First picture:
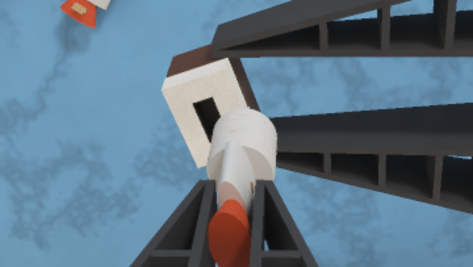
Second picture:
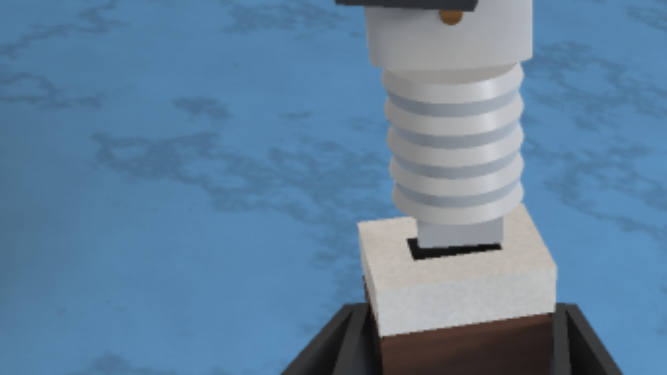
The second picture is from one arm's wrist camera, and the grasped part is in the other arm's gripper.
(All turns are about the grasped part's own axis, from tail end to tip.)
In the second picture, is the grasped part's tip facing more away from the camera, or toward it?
Away

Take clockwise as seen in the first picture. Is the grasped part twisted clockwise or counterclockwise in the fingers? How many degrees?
11° counterclockwise

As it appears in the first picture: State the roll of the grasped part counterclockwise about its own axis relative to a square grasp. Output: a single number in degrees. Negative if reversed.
11
